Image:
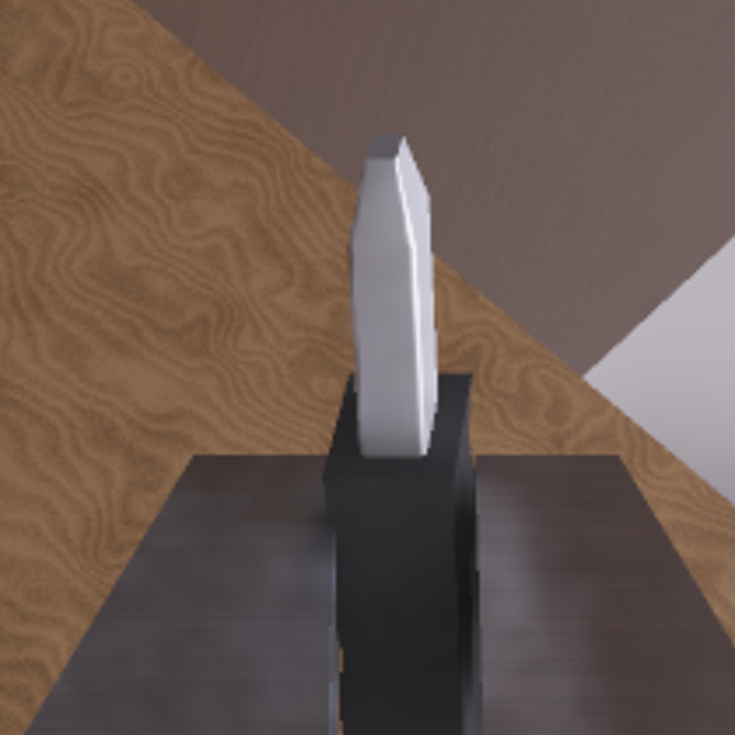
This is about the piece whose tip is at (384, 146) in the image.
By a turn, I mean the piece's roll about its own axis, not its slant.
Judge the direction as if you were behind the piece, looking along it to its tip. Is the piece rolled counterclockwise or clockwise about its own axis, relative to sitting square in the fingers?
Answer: Counterclockwise
